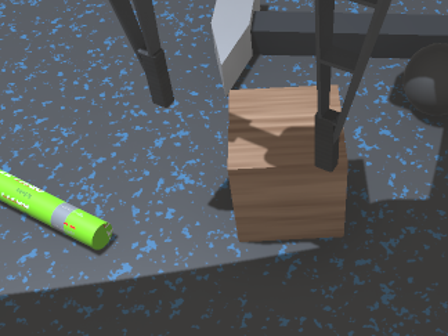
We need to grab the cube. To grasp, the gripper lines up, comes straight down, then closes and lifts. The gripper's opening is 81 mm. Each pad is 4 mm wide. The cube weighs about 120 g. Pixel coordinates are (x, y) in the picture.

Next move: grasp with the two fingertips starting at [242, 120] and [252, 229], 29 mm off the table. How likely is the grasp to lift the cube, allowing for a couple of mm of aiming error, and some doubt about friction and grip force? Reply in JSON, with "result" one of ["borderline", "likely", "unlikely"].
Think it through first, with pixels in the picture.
Way in: clear.
The fingers overlap it by 29 mm from their tips.
Width at the pads: 58 mm
Once gripped, the pads press on it head-on.
Weight: about 120 g
Center of mass: [287, 164], 22 mm horizontally from the middle of where it's gripped
The pads can hold that.
Answer: {"result": "likely"}
